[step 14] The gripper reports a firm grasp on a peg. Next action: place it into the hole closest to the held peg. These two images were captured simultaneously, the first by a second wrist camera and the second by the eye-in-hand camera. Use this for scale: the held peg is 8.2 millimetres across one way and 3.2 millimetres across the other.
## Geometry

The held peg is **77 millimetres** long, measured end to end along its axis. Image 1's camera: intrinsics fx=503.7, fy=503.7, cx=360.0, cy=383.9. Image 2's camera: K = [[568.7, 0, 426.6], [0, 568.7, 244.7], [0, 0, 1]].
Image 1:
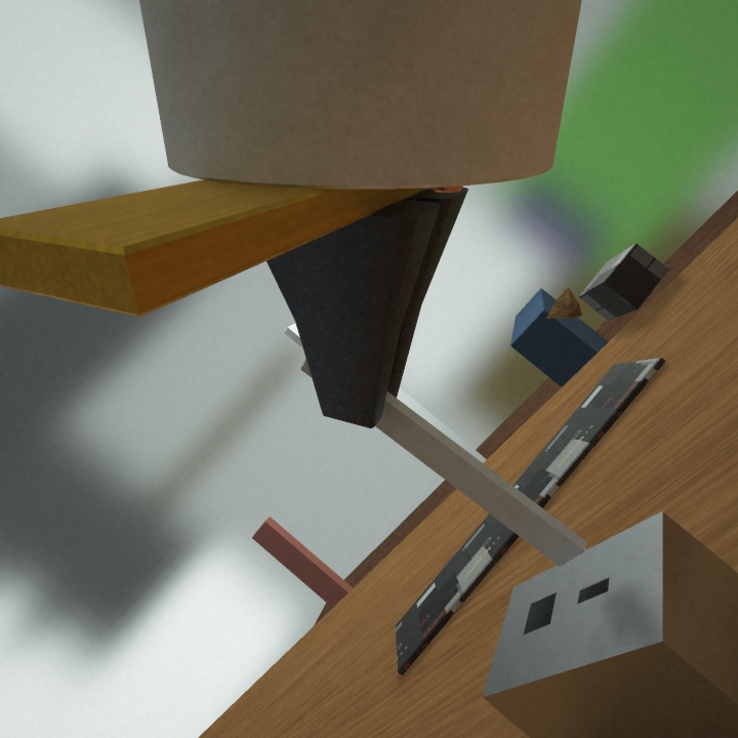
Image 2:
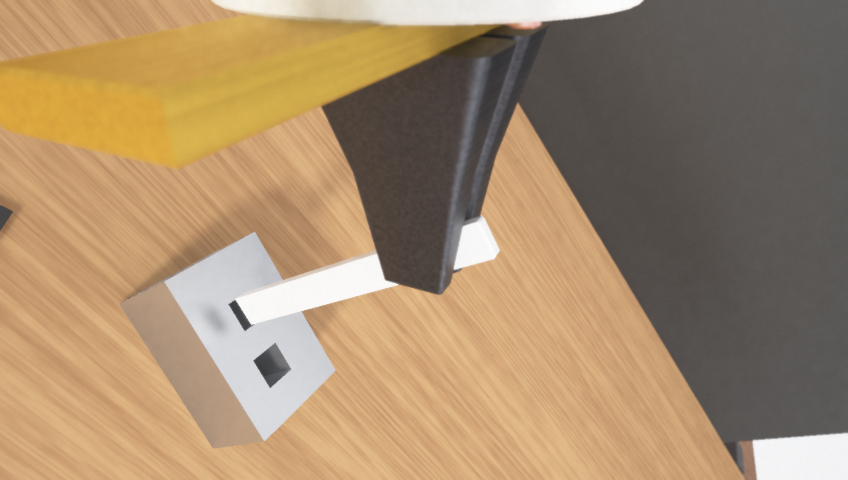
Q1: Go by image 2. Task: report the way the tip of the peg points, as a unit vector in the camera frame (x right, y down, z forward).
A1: [-0.80, 0.25, 0.55]
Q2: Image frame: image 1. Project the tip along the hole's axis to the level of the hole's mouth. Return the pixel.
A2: x=599, y=576
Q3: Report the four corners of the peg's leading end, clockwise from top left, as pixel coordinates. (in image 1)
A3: x=563, y=558, x=585, y=544, x=585, y=551, x=562, y=565
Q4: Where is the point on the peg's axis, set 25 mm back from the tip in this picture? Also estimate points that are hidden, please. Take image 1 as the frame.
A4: x=485, y=487
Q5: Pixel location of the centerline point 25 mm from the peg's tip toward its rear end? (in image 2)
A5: x=309, y=290
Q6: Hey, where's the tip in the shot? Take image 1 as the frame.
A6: x=573, y=555
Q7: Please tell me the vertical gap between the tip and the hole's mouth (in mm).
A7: 7.5
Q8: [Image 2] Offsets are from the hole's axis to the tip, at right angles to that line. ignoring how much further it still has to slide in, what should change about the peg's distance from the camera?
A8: make it farther
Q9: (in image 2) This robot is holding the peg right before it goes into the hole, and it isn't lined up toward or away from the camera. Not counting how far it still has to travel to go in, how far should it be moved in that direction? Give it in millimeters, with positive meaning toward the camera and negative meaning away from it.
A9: -3.6 mm
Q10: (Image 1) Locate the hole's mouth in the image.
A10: x=592, y=590
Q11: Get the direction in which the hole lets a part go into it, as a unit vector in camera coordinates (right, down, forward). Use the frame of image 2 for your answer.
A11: [-0.77, 0.28, 0.57]
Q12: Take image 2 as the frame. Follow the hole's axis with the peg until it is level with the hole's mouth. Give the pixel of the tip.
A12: x=230, y=314
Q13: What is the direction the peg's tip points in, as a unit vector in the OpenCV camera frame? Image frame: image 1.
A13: [0.80, 0.60, -0.07]
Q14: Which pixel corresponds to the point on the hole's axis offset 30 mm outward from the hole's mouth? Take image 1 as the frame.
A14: x=489, y=504
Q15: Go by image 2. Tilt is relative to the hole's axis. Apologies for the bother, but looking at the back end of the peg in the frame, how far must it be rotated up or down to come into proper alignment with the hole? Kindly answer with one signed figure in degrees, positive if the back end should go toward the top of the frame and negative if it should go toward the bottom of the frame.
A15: +3°
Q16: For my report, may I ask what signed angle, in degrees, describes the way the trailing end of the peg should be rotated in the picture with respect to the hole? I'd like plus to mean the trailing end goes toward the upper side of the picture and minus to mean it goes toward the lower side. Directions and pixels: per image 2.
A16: +3°
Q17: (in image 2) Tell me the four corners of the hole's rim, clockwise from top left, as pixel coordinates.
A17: x=228, y=304, x=238, y=297, x=254, y=324, x=245, y=331
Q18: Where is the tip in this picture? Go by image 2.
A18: x=246, y=308
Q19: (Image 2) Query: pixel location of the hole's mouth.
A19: x=242, y=314
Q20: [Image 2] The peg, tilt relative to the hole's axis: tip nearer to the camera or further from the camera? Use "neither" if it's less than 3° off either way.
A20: neither
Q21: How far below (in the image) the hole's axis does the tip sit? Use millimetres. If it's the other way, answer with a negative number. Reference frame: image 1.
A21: -3.5
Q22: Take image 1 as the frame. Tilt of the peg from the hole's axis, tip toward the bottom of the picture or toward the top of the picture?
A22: up
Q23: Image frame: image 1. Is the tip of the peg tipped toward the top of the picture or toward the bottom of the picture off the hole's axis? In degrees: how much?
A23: 3° up
